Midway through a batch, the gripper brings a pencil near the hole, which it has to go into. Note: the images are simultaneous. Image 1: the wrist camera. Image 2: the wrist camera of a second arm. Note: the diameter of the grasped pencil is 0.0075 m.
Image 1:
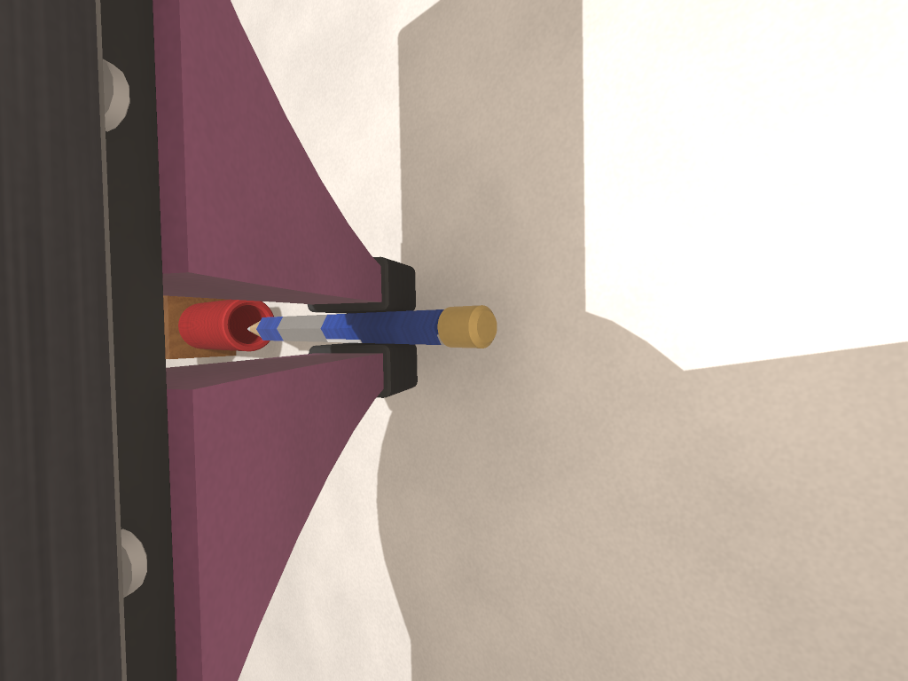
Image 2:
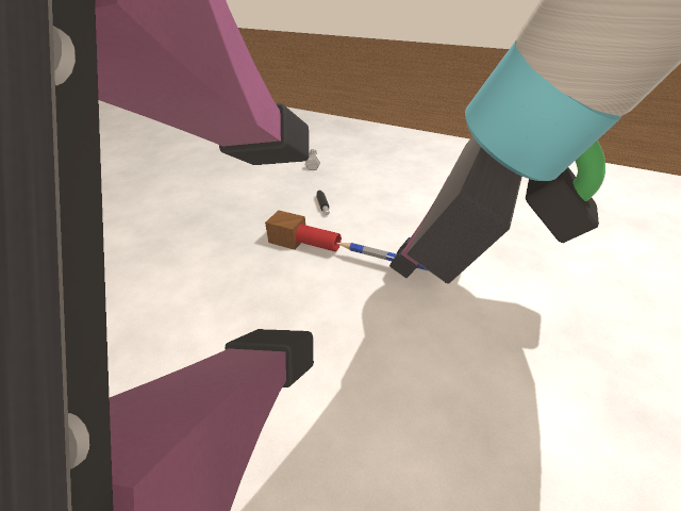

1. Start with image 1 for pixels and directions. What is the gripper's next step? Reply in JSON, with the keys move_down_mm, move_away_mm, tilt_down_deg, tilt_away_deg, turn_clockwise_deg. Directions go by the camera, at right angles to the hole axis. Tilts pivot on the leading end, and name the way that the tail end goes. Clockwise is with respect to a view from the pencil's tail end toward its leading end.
{"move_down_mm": -1.4, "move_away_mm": 0.6, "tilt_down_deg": 0, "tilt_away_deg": 0, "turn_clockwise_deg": 0}
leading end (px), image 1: [248, 329]
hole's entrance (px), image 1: [250, 324]
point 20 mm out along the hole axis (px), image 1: [282, 323]
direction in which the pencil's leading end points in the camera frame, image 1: [-0.73, -0.01, 0.68]
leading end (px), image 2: [337, 243]
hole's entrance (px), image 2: [337, 242]
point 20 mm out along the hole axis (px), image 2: [358, 248]
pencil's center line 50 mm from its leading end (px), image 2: [391, 257]
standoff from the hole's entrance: 0 mm
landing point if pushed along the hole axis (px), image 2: [336, 243]
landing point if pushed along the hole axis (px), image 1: [248, 329]
